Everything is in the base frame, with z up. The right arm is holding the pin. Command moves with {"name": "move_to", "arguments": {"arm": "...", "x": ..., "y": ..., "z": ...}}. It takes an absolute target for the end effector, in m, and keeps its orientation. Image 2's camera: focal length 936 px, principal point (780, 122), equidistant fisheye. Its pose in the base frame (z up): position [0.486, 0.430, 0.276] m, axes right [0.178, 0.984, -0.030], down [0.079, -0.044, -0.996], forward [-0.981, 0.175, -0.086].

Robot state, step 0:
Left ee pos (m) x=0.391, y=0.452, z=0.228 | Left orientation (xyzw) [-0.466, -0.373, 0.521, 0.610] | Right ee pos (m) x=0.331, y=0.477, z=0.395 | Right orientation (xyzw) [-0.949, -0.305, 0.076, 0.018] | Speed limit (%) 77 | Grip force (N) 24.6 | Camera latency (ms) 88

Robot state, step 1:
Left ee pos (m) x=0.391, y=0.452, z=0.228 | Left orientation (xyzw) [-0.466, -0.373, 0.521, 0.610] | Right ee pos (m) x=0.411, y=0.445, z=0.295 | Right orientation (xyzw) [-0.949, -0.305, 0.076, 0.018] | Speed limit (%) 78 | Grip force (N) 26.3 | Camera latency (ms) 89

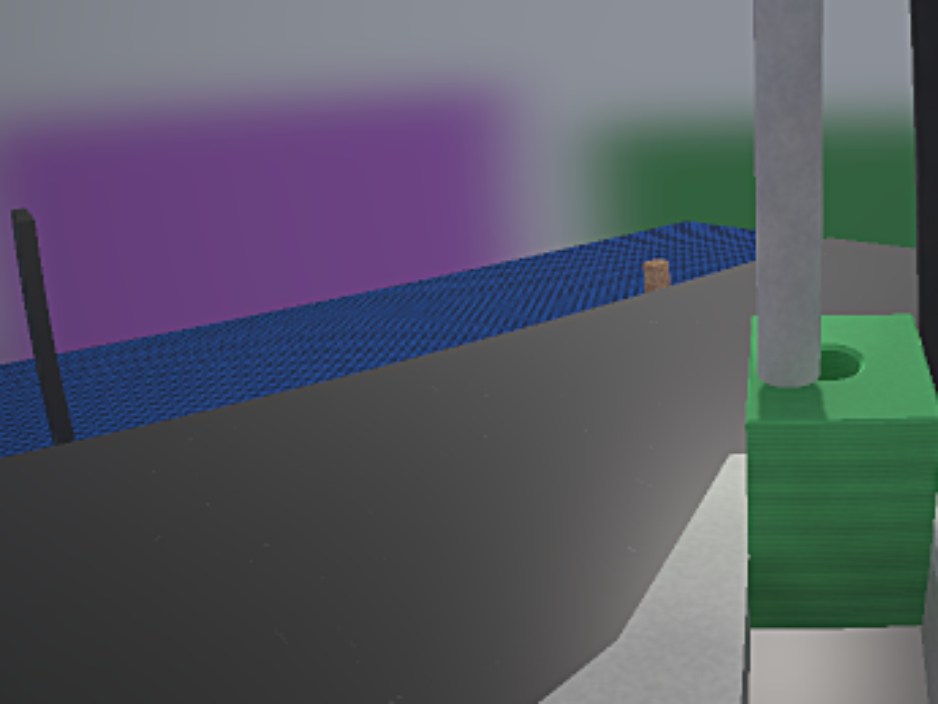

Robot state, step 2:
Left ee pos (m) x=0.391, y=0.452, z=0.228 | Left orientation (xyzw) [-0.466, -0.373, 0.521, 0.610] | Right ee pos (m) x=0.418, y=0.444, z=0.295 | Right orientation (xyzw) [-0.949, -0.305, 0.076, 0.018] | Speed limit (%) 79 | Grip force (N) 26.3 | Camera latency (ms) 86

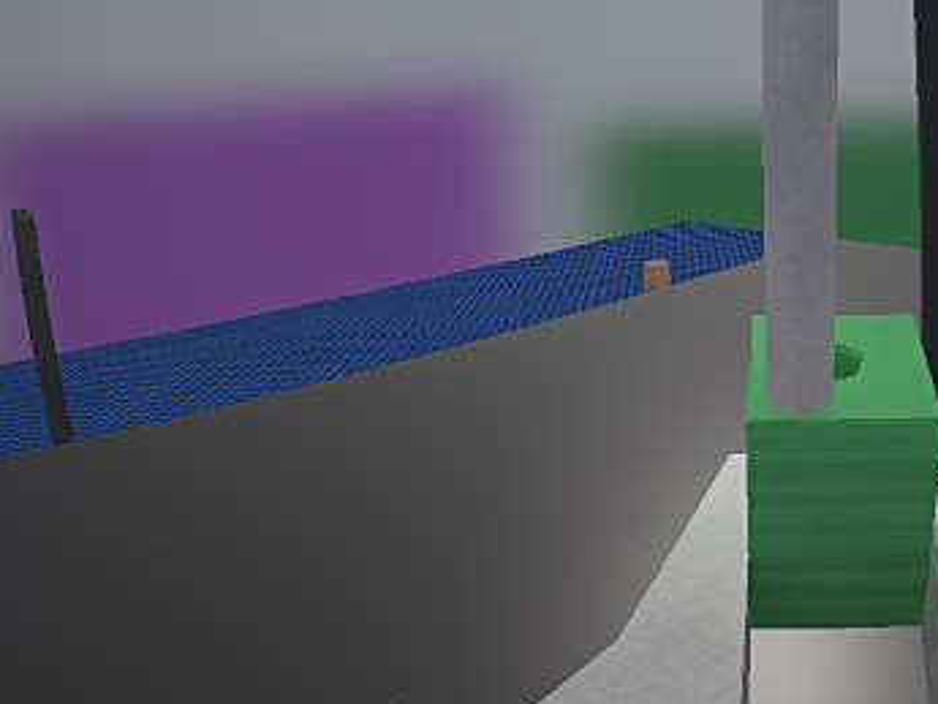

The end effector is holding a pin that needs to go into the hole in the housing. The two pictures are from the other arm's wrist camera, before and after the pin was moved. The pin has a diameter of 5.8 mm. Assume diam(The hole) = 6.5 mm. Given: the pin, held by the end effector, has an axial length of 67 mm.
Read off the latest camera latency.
86 ms
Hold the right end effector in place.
{"name": "move_to", "arguments": {"arm": "right", "x": 0.418, "y": 0.444, "z": 0.295}}
